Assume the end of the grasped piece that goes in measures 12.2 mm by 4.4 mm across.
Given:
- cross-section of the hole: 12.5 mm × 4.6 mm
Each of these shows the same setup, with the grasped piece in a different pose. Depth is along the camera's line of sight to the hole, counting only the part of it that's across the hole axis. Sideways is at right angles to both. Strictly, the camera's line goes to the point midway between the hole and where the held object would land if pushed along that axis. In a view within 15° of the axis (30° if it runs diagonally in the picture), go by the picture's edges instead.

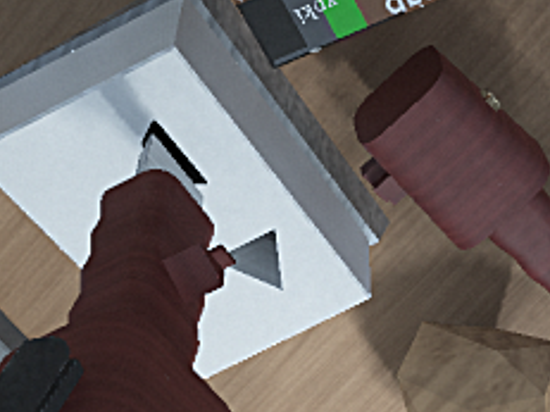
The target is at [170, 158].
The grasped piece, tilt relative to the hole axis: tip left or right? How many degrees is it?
0°

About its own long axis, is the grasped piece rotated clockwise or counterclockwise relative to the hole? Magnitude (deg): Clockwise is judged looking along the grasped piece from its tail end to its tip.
Clockwise, 1°

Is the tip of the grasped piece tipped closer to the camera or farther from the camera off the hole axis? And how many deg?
Farther, 1°

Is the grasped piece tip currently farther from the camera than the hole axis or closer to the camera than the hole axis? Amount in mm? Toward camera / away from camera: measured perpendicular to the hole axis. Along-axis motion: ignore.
0.0 mm

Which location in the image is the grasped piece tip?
[167, 171]

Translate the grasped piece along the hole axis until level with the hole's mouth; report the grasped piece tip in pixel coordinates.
[170, 158]

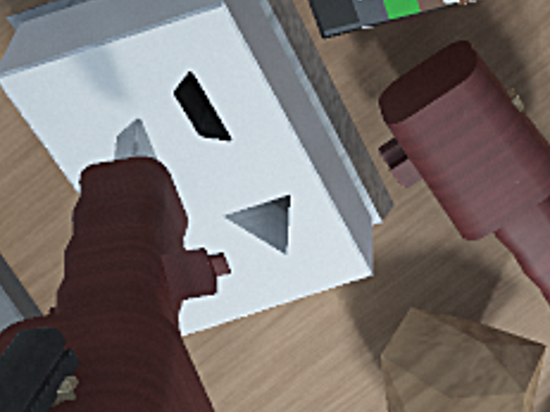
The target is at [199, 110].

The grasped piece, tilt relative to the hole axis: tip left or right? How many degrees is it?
Left, 3°

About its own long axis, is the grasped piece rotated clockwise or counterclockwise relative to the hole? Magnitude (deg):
Clockwise, 11°

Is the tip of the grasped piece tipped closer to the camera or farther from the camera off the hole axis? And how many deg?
Farther, 2°

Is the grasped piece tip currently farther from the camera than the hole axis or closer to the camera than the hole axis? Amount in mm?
Farther, 5.1 mm

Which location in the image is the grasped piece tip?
[141, 155]

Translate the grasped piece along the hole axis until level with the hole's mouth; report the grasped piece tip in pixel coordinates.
[150, 123]
